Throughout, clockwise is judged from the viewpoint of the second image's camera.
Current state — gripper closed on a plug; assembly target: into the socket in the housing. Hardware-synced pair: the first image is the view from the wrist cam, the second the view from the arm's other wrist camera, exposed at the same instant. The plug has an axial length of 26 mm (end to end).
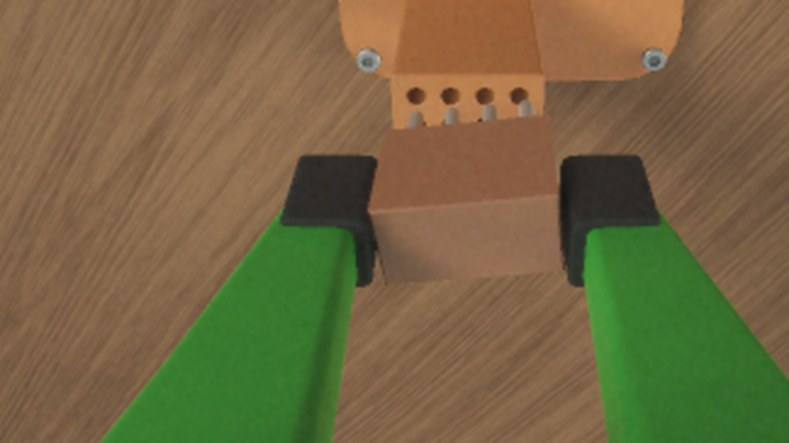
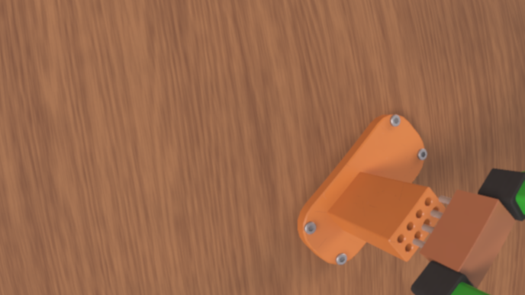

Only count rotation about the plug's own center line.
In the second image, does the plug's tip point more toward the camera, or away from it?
away
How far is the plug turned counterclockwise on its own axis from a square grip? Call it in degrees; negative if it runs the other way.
+7
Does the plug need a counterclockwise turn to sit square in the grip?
no
